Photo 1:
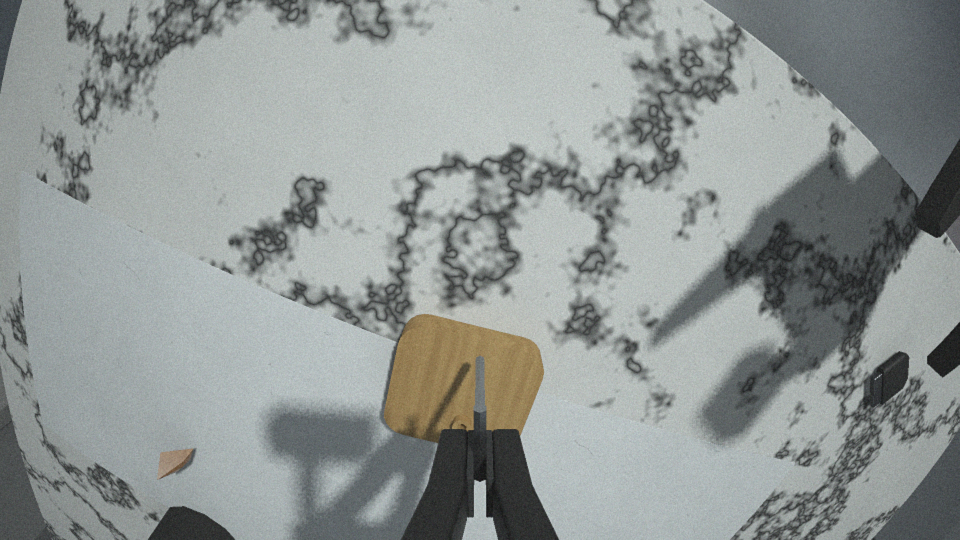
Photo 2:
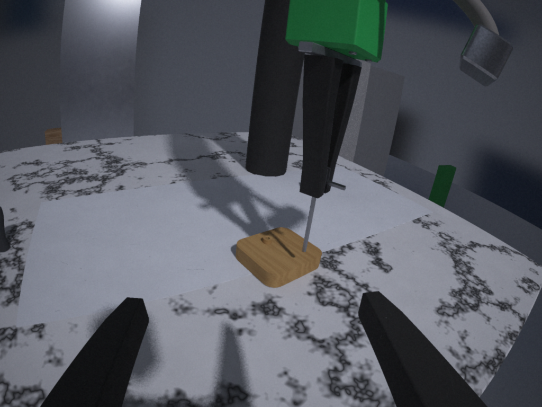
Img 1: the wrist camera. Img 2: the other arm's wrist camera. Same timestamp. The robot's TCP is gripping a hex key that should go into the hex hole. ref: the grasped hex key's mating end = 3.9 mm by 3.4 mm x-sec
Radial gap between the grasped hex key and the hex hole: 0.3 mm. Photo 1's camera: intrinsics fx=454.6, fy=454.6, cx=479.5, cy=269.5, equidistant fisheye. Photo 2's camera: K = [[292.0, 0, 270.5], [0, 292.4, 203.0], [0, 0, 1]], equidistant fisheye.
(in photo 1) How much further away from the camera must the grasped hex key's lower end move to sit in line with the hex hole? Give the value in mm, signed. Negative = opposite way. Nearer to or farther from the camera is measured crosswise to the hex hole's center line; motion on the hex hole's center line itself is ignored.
44.0

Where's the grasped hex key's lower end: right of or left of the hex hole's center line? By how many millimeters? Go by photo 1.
6.1 mm right

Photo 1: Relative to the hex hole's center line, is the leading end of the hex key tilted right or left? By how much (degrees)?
0.9° left

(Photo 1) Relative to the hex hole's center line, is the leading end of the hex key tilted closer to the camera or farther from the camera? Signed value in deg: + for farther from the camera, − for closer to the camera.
-0.1

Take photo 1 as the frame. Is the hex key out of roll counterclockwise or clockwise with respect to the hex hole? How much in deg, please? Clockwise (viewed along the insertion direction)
Hard to tell from this view: somewhere between 4.0° clockwise and 33.0° counterclockwise. A closer look or another angle would help.
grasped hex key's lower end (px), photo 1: (480, 359)
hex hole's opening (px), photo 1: (461, 428)
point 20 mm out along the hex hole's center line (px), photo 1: (459, 455)
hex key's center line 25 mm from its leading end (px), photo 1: (480, 393)
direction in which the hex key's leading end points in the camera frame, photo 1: [0.00, -0.32, 0.95]
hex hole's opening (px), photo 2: (267, 237)
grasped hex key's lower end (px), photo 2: (303, 251)
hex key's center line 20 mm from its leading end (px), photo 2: (307, 231)
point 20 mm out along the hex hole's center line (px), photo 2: (270, 219)
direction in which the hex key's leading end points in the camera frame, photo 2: [-0.11, 0.90, 0.43]
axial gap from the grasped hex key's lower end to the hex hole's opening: 10.0 mm
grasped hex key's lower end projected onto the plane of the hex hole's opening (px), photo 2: (301, 260)
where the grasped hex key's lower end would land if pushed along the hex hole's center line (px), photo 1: (480, 347)
